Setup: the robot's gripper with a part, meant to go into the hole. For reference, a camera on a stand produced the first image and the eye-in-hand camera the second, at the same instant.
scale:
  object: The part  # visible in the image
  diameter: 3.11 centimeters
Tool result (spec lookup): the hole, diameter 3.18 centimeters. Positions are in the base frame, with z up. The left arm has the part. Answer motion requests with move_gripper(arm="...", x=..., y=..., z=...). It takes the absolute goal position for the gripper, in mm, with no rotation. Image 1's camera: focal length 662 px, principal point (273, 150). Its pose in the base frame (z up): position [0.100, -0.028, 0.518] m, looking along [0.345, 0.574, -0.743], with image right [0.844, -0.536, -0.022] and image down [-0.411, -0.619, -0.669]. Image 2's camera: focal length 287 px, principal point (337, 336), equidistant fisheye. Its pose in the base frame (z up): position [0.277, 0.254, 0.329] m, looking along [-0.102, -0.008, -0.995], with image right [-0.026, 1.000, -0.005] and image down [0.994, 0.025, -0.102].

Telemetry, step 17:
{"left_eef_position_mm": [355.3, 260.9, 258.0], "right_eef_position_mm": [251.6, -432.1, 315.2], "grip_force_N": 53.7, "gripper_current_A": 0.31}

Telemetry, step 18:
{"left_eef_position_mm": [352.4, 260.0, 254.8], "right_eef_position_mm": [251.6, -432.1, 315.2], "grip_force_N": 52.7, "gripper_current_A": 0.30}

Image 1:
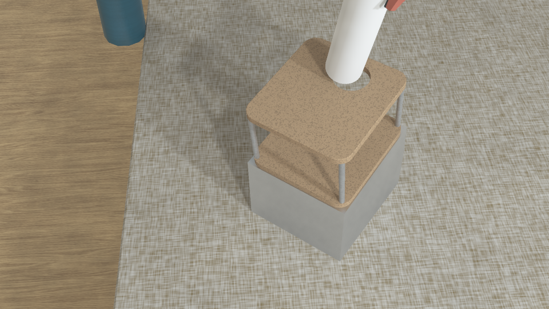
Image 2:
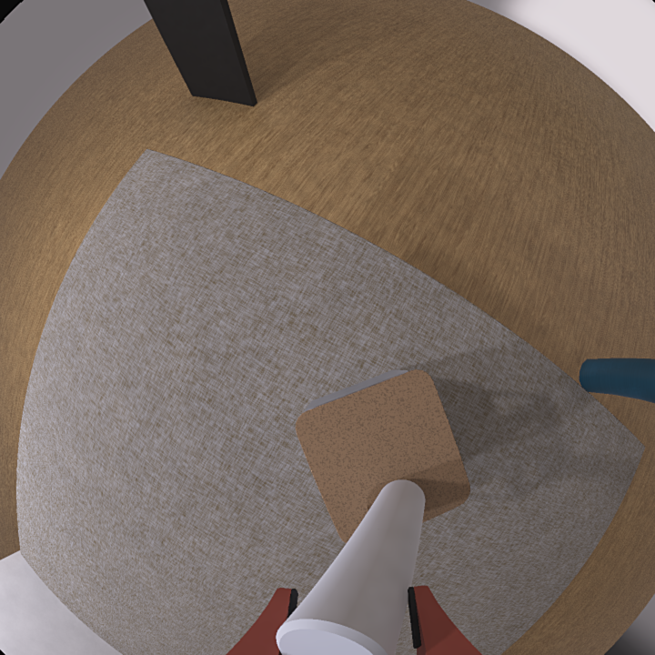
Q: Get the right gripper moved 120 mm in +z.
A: move_gripper(arm="right", x=251.6, y=-432.1, z=435.2)
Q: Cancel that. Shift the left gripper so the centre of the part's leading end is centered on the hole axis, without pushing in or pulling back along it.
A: move_gripper(arm="left", x=355.3, y=252.9, z=254.8)
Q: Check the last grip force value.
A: 52.7 N
